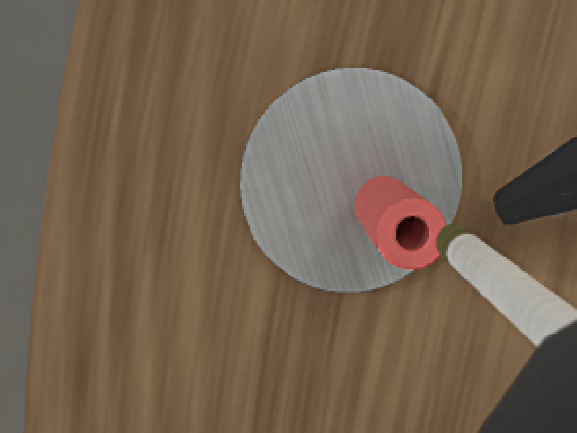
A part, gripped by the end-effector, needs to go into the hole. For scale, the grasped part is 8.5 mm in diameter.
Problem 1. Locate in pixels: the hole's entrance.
(412, 234)

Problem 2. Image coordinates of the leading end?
(452, 241)

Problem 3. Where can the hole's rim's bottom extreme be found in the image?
(413, 251)

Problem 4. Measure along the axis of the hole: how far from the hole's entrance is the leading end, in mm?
Can't tell exactly when looking along the axis: about 22 to 47 mm. A look from the side would settle it.

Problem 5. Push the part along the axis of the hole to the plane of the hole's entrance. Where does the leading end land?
(430, 223)

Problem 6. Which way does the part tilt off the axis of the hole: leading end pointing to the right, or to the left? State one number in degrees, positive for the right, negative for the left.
0

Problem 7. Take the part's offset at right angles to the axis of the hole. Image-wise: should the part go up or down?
Down

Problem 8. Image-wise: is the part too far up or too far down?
Too far up
